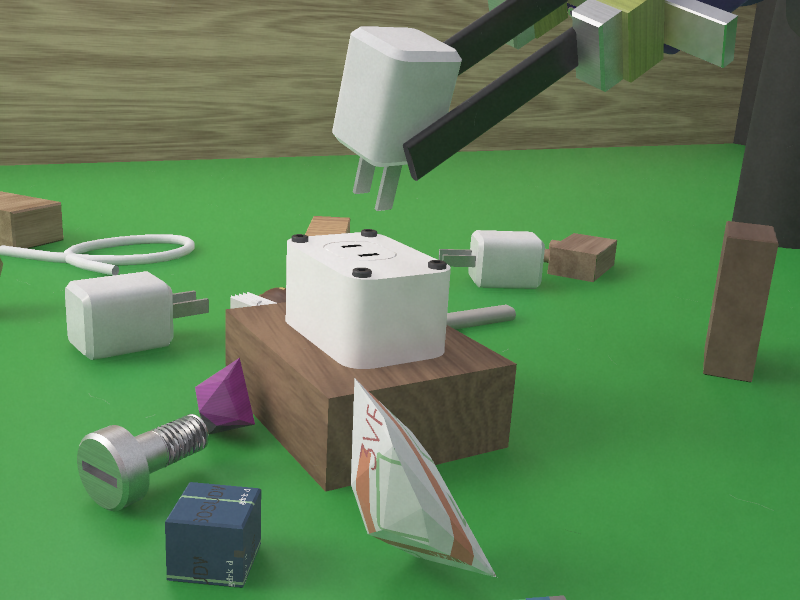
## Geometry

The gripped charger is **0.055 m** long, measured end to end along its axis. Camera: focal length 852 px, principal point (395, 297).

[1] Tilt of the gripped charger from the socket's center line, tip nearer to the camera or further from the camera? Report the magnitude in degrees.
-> Further, 13°

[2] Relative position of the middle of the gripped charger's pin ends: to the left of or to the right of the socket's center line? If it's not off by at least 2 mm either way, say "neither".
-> Right

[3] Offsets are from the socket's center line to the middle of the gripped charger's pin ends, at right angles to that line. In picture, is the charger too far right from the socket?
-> Yes

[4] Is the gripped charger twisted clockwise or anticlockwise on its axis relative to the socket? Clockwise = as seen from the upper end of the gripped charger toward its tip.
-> Anticlockwise

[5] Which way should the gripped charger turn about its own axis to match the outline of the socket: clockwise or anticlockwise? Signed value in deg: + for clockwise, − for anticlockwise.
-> 10

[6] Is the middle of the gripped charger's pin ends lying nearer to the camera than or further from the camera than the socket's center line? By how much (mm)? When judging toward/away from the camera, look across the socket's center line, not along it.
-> Nearer, 1.0 mm

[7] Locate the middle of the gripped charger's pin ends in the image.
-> (371, 201)

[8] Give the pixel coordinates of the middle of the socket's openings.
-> (359, 250)

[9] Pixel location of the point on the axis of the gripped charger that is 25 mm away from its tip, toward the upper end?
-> (387, 131)

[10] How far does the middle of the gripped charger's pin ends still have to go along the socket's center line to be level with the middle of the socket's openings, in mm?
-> 17.5 mm

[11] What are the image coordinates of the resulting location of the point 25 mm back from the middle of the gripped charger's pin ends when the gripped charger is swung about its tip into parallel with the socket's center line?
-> (375, 126)

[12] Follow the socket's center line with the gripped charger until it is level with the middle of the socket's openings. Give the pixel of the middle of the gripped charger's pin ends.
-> (369, 251)
